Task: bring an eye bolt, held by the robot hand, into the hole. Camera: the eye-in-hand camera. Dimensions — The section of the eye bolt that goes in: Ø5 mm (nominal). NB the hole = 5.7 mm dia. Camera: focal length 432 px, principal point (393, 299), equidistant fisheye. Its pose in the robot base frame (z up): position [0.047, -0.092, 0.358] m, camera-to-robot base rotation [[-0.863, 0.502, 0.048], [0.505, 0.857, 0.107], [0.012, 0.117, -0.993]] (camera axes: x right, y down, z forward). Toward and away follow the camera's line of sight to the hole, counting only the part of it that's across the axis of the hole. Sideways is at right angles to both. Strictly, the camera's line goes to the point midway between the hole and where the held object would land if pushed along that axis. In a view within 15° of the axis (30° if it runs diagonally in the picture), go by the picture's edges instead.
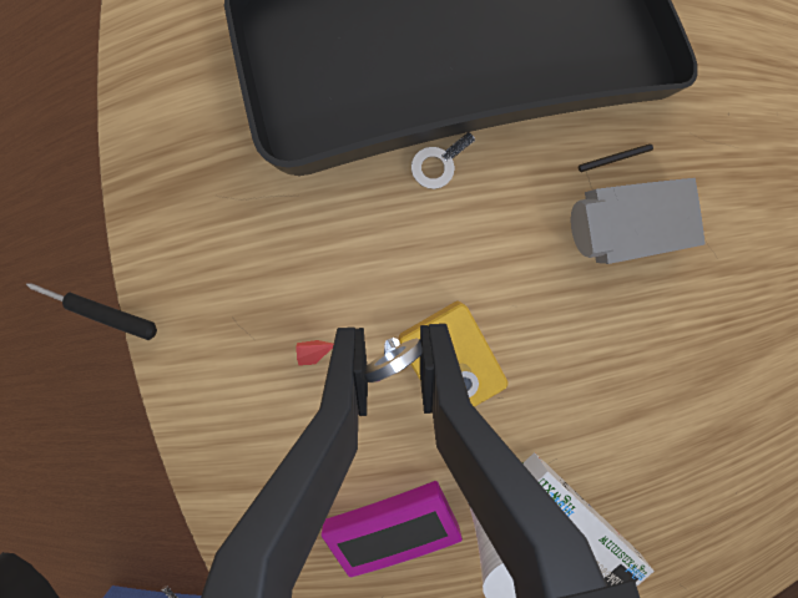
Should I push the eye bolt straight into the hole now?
Not yet. Tilt the eye bolt's rear end 2° away from the camera, pivoting on its tip. Move the eye bolt 18.6 mm right and 28.7 mm away from the camera. Then push it straight in.
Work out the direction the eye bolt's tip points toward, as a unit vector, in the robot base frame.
[0.02, 0.04, -1.00]
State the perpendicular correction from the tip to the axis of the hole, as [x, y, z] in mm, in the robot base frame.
[-13.3, 31.5, 0.0]
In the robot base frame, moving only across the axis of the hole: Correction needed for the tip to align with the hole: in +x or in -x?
-x
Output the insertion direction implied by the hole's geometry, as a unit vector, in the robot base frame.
[0.00, 0.00, -1.00]
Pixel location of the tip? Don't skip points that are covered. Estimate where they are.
(392, 345)
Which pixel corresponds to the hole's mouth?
(464, 385)
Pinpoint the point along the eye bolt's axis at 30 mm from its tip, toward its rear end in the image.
(393, 367)
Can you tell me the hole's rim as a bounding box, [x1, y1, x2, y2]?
[457, 377, 472, 392]
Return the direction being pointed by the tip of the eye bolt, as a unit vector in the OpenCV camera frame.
[-0.01, -0.07, 1.00]
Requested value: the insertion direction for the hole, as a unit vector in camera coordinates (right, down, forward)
[-0.01, -0.12, 0.99]
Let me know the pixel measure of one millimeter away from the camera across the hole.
2.5
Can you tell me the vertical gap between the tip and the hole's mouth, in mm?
21.7 mm
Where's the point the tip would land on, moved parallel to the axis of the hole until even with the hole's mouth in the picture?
(391, 332)
